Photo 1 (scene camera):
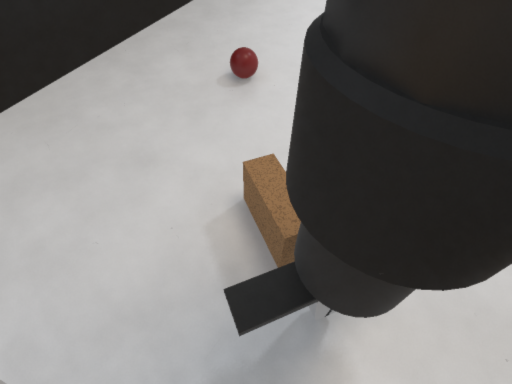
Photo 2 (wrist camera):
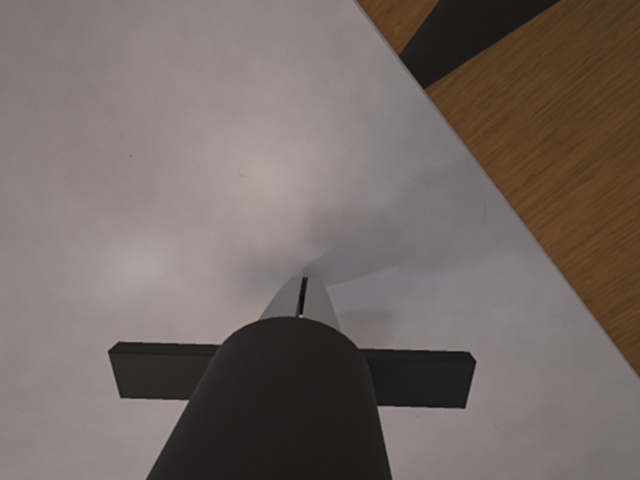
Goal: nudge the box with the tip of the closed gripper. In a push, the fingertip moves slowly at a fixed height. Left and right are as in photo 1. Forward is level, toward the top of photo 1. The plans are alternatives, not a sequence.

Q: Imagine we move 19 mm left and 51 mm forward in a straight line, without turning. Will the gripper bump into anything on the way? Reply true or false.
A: true

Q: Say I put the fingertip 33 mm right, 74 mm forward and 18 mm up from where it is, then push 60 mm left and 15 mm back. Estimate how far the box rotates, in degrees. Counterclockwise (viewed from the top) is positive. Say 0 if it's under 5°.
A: -36

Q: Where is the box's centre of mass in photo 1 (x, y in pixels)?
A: (276, 209)

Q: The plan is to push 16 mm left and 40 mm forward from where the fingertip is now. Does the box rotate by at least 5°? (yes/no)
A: no

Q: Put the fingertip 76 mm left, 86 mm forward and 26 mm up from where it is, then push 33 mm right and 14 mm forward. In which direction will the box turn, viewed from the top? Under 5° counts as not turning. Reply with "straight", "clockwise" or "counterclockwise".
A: clockwise

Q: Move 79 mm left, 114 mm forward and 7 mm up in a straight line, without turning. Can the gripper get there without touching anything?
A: No.

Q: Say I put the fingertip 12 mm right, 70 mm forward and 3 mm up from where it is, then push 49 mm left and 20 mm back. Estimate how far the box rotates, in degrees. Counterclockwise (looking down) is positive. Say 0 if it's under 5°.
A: -55

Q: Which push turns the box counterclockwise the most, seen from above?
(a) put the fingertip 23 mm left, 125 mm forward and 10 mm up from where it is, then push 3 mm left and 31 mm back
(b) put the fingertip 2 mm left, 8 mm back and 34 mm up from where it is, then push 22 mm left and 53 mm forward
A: (a)

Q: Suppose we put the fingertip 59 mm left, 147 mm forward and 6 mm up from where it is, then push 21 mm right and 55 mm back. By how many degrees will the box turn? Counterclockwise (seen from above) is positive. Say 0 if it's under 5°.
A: 0

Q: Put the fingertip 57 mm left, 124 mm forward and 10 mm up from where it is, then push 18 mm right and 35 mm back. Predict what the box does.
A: It slides along with almost no turn.
